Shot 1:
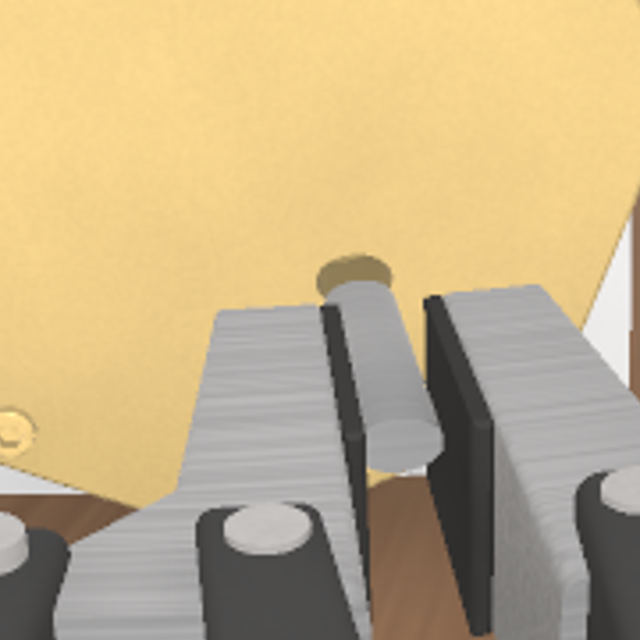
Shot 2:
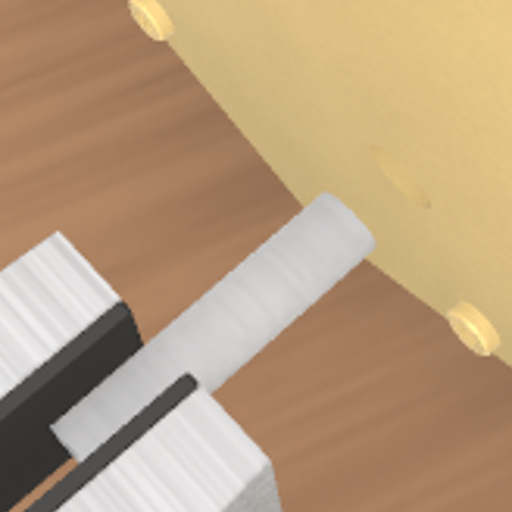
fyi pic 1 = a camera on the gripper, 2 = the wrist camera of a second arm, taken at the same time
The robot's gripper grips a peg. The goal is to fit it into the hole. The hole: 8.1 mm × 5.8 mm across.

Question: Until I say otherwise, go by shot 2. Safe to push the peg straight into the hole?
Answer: Yes. It's lined up and straight, so guide it straight in.
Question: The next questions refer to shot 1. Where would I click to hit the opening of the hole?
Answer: (354, 280)
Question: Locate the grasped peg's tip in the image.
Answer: (359, 302)
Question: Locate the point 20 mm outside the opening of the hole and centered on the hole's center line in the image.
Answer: (373, 356)
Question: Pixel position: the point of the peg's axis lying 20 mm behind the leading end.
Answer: (382, 385)
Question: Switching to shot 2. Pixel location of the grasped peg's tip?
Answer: (349, 219)
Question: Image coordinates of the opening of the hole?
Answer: (399, 176)
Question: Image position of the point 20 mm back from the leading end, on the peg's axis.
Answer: (180, 367)
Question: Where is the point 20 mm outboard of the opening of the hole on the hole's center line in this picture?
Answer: (233, 318)
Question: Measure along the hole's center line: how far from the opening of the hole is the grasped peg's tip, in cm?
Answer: 0.6 cm
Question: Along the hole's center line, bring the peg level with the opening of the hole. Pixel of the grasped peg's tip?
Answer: (399, 176)
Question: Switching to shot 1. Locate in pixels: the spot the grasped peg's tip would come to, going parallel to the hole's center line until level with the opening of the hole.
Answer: (354, 281)
